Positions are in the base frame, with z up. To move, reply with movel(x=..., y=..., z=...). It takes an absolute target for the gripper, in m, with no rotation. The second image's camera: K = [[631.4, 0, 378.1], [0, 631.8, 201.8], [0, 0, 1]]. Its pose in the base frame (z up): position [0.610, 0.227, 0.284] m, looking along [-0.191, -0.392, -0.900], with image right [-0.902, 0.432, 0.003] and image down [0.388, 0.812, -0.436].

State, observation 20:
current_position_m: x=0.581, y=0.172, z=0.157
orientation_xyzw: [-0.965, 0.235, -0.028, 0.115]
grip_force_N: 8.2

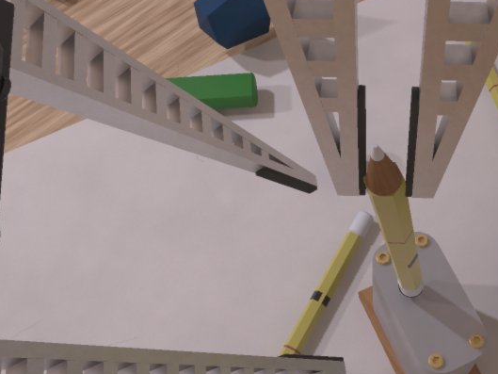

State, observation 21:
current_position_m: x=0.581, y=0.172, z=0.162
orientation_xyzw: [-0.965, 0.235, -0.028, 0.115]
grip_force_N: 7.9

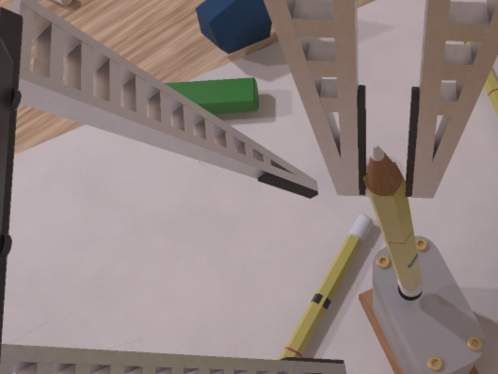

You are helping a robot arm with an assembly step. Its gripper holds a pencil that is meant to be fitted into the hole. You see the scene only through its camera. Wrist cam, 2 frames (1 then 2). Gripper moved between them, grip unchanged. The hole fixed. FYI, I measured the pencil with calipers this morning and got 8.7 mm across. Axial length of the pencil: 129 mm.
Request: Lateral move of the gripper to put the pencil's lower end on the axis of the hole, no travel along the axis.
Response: movel(x=0.580, y=0.170, z=0.162)

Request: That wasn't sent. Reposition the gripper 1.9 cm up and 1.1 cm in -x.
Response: movel(x=0.570, y=0.172, z=0.181)

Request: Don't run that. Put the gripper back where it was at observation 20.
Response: movel(x=0.581, y=0.172, z=0.157)
